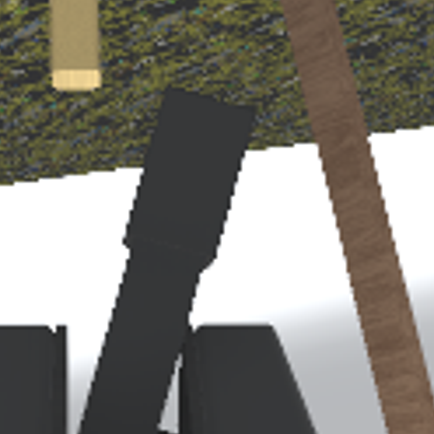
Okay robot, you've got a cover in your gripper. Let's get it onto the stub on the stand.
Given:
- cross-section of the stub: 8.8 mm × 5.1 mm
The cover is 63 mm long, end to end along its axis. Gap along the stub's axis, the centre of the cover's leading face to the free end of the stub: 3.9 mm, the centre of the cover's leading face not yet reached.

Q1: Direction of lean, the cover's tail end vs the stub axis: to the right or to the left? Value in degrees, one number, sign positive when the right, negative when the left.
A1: -17
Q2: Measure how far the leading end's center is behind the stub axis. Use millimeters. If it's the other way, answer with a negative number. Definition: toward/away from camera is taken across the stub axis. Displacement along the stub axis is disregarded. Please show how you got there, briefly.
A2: Leading end at (207, 110), stub at (76, 79)
Gap along the axis ≈ 3.9 mm
Pushed straight on, it lands at (206, 74)
Its miss has a component of 1.3 px toward the viewer
Scale that way ≈ 2.12 px/mm
Offset = 1.3 / 2.12 = 0.6 mm
=> -0.6
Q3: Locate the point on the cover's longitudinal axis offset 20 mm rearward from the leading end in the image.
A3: (156, 290)
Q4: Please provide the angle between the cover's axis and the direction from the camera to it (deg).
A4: 78 degrees
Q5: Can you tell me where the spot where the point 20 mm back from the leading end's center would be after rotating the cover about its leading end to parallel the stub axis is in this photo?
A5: (212, 297)
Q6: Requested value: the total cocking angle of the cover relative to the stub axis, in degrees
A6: 17 degrees
